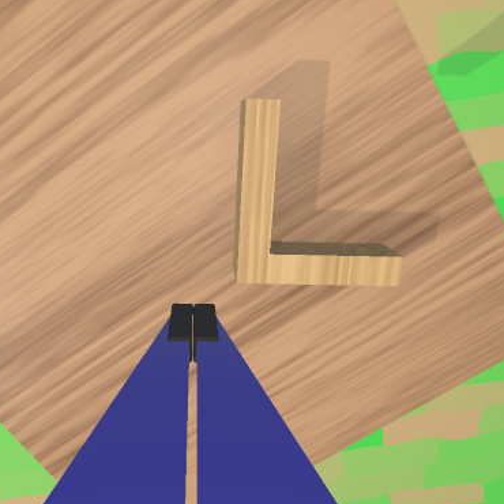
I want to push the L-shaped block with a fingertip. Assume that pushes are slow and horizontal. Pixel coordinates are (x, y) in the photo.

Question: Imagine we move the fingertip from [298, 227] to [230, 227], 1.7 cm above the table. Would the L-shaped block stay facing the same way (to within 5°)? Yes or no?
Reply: Yes
